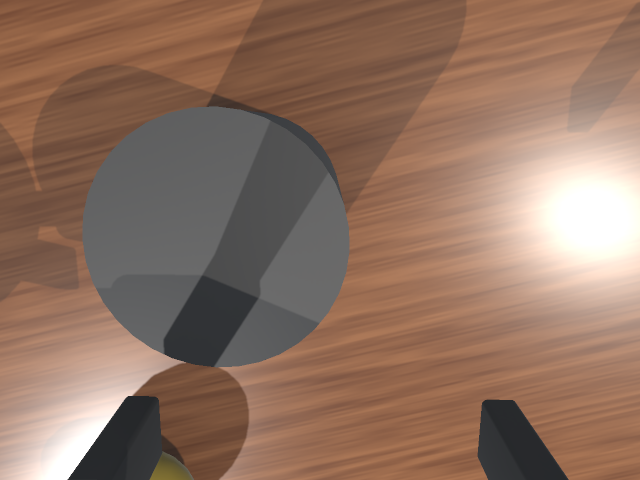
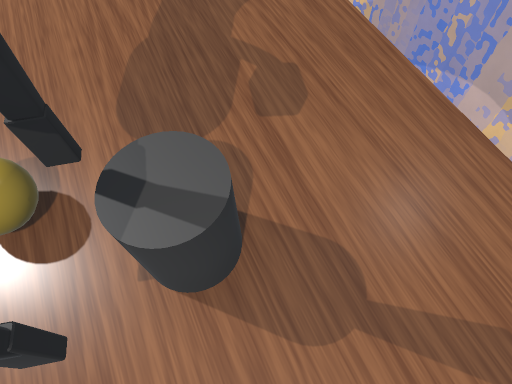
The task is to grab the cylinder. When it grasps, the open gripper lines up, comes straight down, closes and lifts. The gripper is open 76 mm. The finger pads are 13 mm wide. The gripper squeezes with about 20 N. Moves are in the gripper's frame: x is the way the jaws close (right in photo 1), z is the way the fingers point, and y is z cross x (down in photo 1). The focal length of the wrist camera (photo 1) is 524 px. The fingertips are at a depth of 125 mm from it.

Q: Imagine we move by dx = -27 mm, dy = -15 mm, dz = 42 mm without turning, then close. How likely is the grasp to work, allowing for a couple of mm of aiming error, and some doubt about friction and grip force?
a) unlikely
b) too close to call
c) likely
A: b

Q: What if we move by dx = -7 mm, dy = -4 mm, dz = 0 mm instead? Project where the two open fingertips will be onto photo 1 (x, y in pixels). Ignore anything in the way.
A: (132, 411) and (452, 414)

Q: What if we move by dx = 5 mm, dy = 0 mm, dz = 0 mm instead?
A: (182, 426) and (500, 429)

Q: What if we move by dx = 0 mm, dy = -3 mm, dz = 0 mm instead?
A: (160, 415) and (479, 418)

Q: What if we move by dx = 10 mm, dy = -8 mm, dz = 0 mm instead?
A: (203, 394) and (525, 398)

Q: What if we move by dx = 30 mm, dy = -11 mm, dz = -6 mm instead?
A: (283, 396) and (625, 400)
